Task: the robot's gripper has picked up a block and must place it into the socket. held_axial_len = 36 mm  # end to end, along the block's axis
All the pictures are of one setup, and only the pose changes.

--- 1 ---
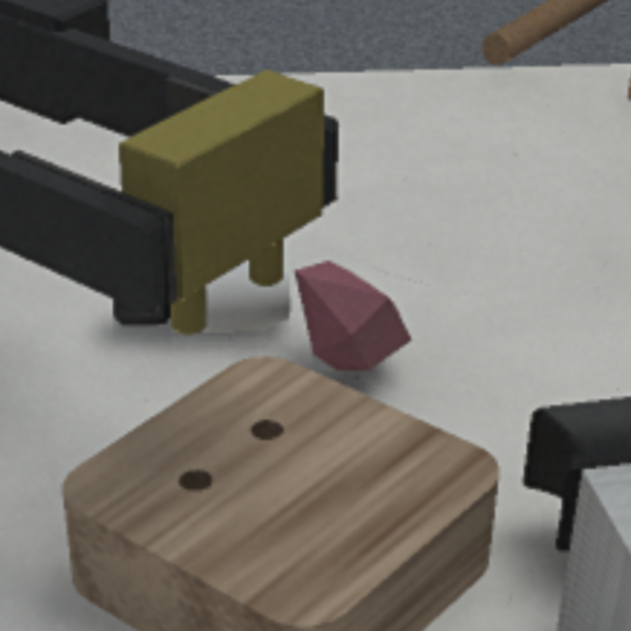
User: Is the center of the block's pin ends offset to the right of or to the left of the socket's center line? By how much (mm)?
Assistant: 0.0 mm
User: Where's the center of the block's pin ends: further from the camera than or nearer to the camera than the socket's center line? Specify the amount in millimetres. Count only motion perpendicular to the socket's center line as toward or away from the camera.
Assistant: 0.0 mm
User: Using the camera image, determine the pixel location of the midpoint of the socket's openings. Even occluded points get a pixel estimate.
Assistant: (231, 454)
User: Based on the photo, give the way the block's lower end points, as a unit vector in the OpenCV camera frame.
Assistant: [0.02, 0.77, 0.64]

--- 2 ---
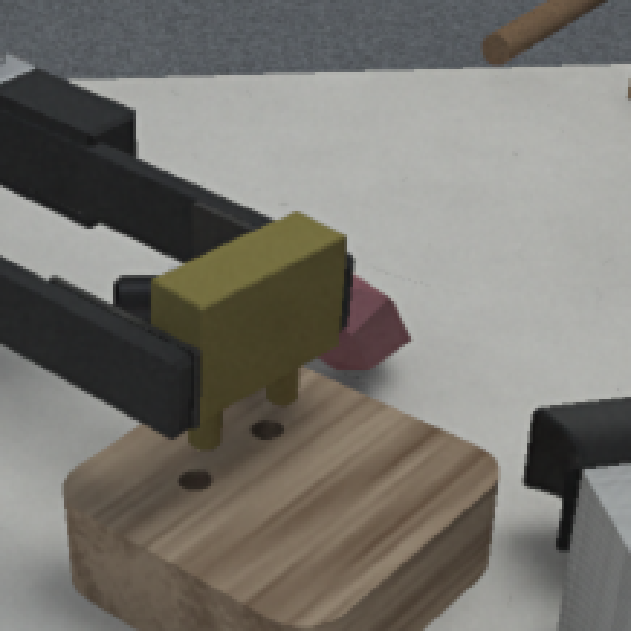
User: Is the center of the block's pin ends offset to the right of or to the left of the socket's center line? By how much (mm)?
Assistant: right, 2.5 mm
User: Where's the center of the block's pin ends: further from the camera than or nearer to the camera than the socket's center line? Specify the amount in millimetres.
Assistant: further, 2.9 mm
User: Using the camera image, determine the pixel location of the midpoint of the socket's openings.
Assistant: (231, 454)
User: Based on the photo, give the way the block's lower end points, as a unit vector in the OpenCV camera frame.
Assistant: [-0.03, 0.76, 0.65]

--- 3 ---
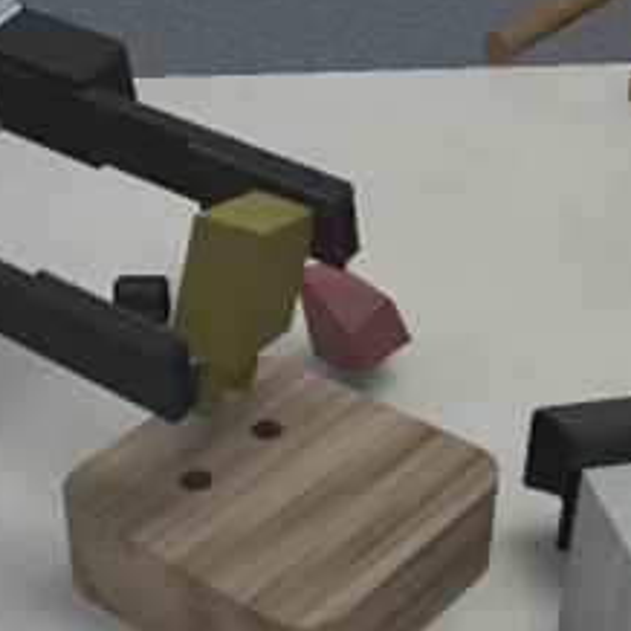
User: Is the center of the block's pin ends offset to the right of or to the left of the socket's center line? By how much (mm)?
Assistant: left, 2.2 mm
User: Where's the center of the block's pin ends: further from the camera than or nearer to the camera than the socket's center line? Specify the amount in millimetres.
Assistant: nearer, 2.3 mm
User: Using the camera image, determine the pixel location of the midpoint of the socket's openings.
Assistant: (231, 454)
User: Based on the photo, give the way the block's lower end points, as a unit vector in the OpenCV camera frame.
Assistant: [-0.20, 0.91, 0.37]

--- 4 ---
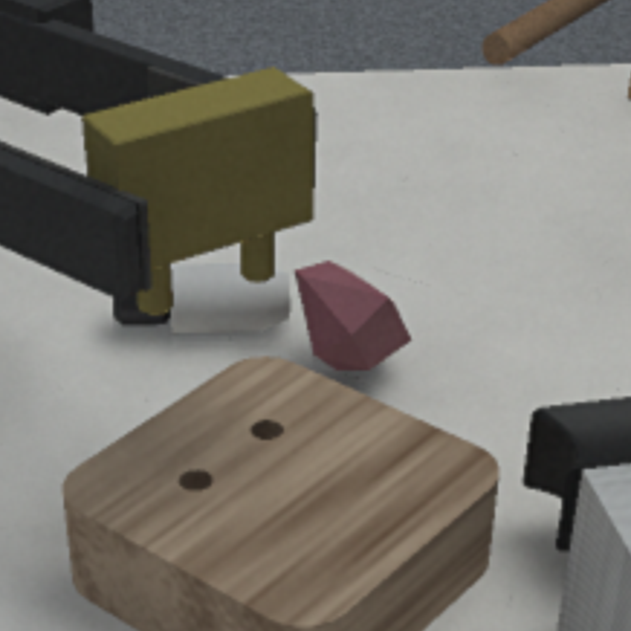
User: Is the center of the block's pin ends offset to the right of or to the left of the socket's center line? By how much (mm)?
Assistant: left, 3.7 mm
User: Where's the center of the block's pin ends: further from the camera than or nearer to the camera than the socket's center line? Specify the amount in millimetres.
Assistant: further, 3.9 mm
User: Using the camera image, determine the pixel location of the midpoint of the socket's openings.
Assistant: (231, 454)
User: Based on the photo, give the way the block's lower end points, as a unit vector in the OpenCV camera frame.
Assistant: [0.04, 0.78, 0.63]

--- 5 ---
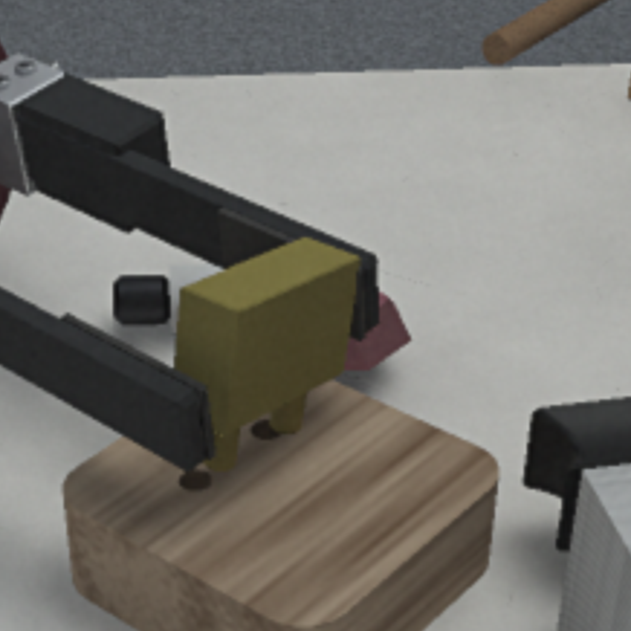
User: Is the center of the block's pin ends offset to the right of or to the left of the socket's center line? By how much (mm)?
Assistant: right, 4.1 mm
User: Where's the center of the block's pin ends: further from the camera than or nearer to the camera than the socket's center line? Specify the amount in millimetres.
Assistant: nearer, 1.9 mm
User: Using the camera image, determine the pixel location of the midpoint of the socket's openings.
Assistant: (231, 454)
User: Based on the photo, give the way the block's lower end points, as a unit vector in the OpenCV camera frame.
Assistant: [-0.10, 0.84, 0.53]

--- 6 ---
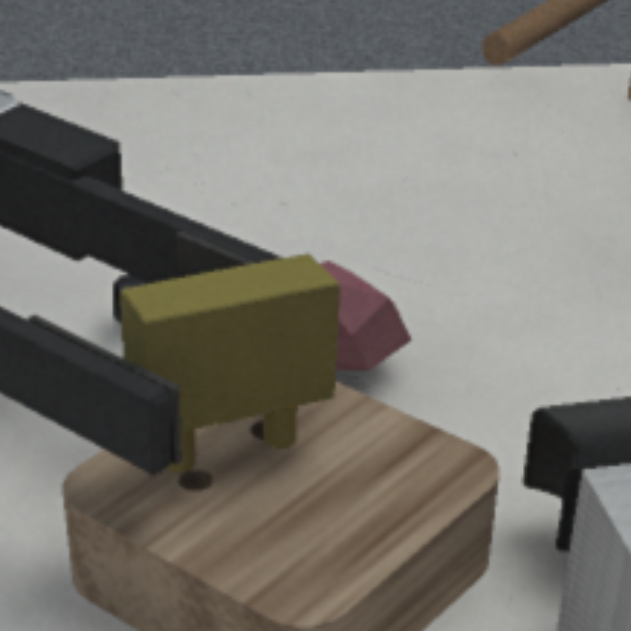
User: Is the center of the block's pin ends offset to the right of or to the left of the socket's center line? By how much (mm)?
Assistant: left, 0.4 mm
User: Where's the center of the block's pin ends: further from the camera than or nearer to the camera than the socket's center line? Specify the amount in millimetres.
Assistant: nearer, 2.6 mm
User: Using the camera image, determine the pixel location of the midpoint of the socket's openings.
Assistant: (231, 454)
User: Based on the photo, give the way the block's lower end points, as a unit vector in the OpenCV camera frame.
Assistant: [-0.01, 0.80, 0.60]

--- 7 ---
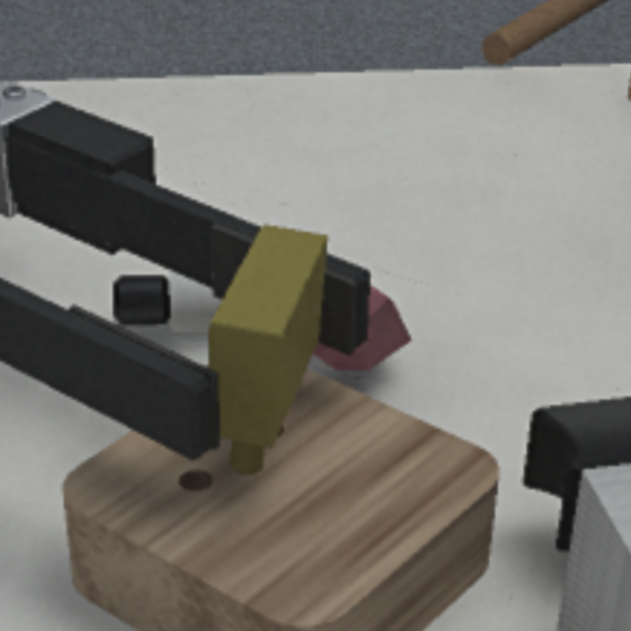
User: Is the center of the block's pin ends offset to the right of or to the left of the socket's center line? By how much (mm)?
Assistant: right, 5.7 mm
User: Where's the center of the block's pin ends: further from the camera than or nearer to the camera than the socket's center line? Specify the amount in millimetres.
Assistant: further, 5.5 mm
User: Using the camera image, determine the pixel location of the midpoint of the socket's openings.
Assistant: (231, 454)
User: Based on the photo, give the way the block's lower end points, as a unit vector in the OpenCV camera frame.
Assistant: [-0.04, 0.76, 0.64]

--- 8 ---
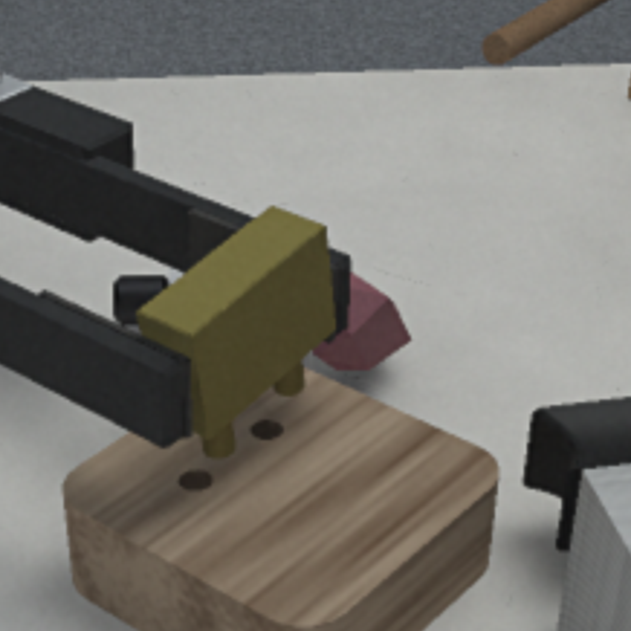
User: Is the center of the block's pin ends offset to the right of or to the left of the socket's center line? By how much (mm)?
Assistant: right, 4.7 mm
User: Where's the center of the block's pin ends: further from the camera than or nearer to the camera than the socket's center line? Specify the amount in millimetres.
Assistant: further, 3.3 mm
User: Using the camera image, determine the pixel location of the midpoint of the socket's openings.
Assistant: (231, 454)
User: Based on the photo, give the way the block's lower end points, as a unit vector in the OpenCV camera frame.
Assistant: [0.12, 0.69, 0.71]
